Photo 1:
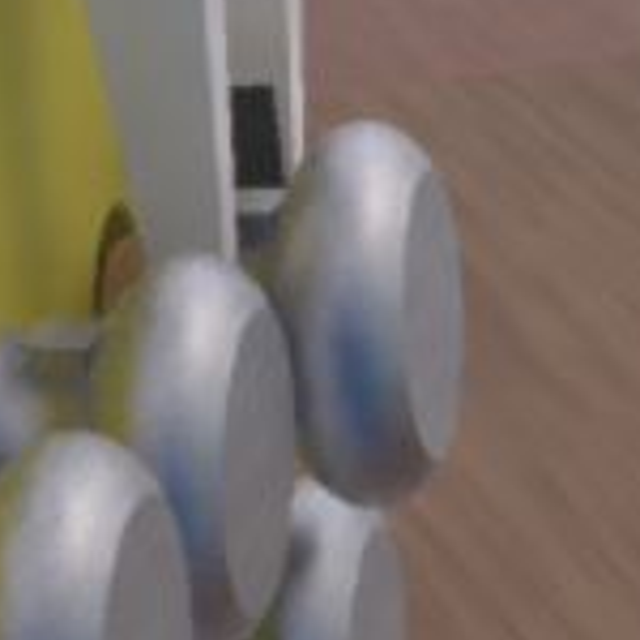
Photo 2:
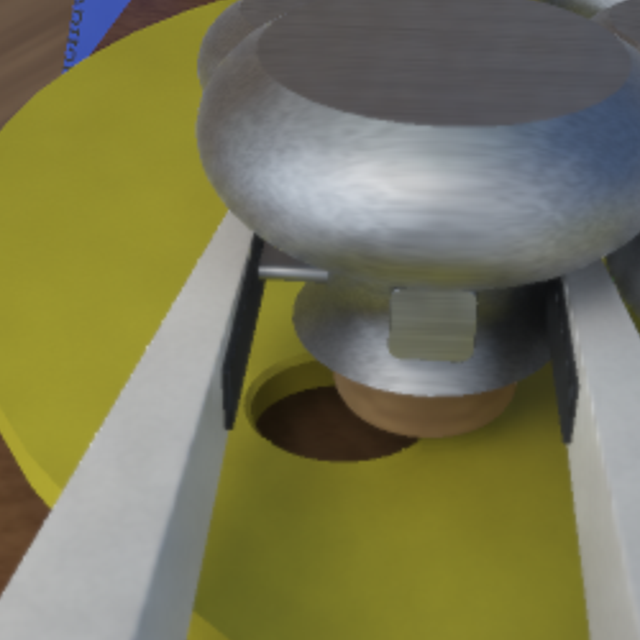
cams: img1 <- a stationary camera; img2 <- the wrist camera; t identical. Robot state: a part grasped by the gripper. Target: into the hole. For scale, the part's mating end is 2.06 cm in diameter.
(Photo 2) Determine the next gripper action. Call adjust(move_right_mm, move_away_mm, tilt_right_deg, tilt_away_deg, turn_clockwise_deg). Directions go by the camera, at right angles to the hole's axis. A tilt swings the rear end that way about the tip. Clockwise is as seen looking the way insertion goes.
adjust(-9.3, -0.3, 0, 3, 0)
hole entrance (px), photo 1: [119, 290]
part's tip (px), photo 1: [122, 321]
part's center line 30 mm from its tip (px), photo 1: [356, 316]
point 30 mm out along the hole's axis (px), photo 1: [350, 295]
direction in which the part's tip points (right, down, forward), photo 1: [-0.98, 0.01, 0.18]
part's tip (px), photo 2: [425, 382]
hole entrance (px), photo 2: [342, 401]
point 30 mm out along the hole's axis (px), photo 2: [347, 159]
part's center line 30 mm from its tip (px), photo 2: [438, 141]
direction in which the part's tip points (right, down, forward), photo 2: [-0.03, 0.83, 0.56]
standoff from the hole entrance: 3 mm
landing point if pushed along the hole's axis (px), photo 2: [423, 403]
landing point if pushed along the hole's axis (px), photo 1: [100, 321]
